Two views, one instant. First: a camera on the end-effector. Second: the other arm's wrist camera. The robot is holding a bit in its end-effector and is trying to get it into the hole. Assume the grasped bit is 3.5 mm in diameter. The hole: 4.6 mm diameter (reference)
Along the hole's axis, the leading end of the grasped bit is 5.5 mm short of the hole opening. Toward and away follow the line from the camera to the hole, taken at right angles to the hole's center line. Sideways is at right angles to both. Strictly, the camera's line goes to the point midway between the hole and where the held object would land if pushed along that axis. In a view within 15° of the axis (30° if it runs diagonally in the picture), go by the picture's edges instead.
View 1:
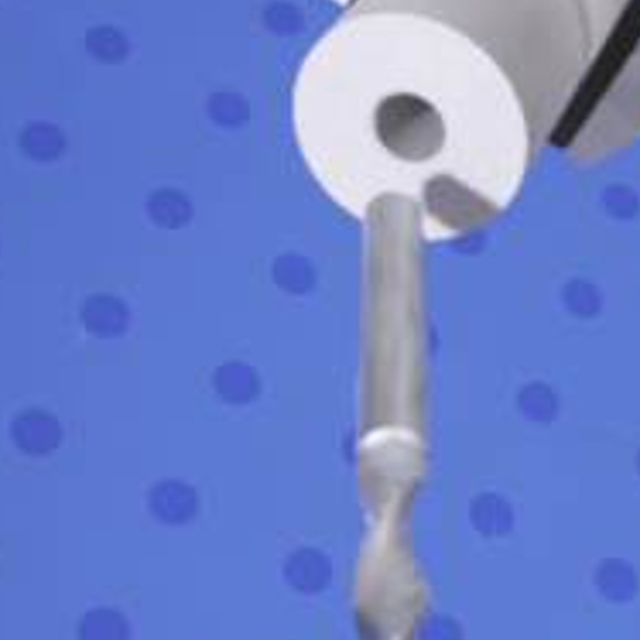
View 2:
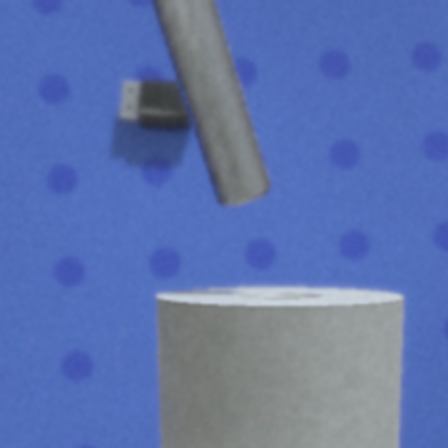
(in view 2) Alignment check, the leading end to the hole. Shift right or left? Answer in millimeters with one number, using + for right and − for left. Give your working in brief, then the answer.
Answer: Leading end at (246, 200), hole at (280, 295)
Gap along the axis ≈ 5.5 mm
Pushed straight in, it lands at (246, 293)
Its miss has a component of 33.1 px left
Scale that way ≈ 16.41 px/mm
Offset = 33.1 / 16.41 = 2.0 mm
Answer: 2.0
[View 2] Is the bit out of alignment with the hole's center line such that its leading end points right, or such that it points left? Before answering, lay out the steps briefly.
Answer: Leading end at (246, 200)
10 mm back along its center line: (191, 25)
If it were straight, that would be at (245, 20)
The difference has a component of 53.3 px left
At about 17.56 px/mm, that's 53.3 / 17.56 = 3.0 mm
Its tail end leans asin(3.0 / 10) = 17° that way, so its leading end points right
Answer: right
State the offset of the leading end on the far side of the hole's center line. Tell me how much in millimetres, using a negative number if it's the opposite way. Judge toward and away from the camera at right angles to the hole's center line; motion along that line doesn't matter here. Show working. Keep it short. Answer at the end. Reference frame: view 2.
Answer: View 2: leading end at (246, 200), hole at (280, 295)
View 1: leading end at (393, 213), hole at (407, 130)
Let g be the gap along the axis, d the offset away from view 2's camera, and s the offset to the right in view 2
s ≈ -2.0 mm
In view 2 it looks 5.6 mm out along the axis: 1.0 g + 0.07 d = 5.6
In view 1 it looks 4.3 mm out along the axis: 0.55 g + 0.83 d + 0.08 s = 4.3
Solving: g = 5.5 mm, d = 1.7 mm
Answer: 1.7
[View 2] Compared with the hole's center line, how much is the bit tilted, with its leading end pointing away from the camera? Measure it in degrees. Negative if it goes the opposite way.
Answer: 8
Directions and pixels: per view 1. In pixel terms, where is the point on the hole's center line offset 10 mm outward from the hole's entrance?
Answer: (348, 210)
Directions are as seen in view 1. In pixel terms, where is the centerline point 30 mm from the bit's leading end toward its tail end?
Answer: (392, 568)
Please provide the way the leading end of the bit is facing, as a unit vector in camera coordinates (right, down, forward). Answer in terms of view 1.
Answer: [-0.01, -0.62, 0.79]
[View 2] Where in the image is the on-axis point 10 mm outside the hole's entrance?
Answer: (280, 119)
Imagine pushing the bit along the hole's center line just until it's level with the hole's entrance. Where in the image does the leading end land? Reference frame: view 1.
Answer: (423, 169)
